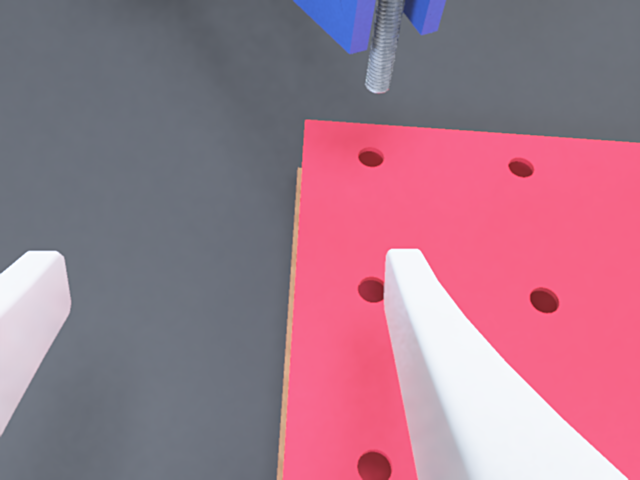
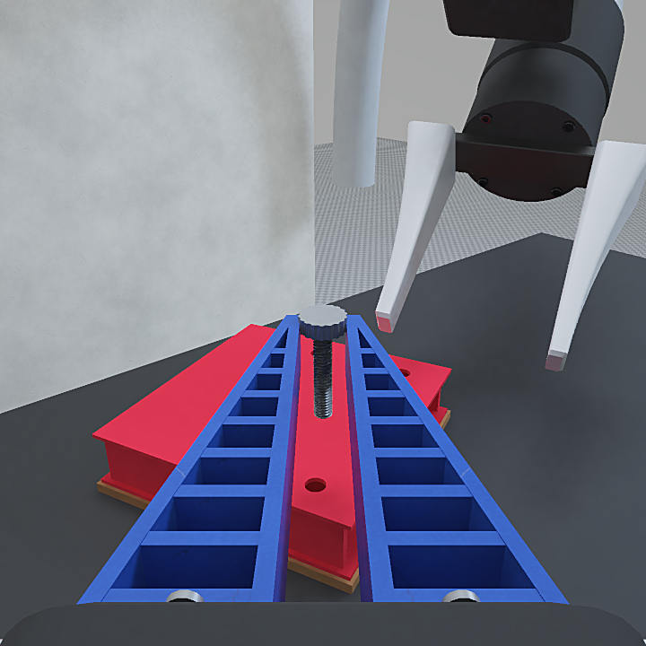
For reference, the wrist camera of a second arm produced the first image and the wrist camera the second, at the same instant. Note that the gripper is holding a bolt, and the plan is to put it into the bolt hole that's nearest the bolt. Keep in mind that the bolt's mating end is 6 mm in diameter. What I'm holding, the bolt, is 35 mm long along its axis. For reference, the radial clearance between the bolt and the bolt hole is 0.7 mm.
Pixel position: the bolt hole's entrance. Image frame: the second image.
[315, 484]

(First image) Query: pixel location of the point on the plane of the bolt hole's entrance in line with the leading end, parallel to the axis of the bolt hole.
[363, 161]

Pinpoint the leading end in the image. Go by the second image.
[323, 413]

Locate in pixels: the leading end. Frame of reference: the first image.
[377, 85]

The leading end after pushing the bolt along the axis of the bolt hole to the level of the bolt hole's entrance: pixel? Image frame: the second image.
[323, 483]

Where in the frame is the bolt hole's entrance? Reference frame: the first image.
[371, 157]

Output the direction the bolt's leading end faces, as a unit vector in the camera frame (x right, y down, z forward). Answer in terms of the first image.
[-0.05, 0.58, 0.81]

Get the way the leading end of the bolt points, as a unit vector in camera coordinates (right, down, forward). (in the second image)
[0.00, 0.89, 0.46]

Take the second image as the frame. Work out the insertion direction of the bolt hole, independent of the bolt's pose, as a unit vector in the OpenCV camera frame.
[0.00, 0.91, 0.42]

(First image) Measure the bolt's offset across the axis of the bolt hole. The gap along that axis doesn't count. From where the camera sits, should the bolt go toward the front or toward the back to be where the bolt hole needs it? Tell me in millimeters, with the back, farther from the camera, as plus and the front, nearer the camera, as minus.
+2 mm

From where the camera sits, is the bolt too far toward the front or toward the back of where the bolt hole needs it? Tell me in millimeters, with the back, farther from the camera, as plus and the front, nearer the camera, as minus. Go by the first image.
-2 mm

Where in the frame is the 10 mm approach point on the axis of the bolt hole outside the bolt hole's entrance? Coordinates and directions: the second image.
[315, 460]

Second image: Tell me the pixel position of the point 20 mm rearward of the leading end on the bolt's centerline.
[322, 359]

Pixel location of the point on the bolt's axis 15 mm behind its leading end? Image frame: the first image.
[385, 33]
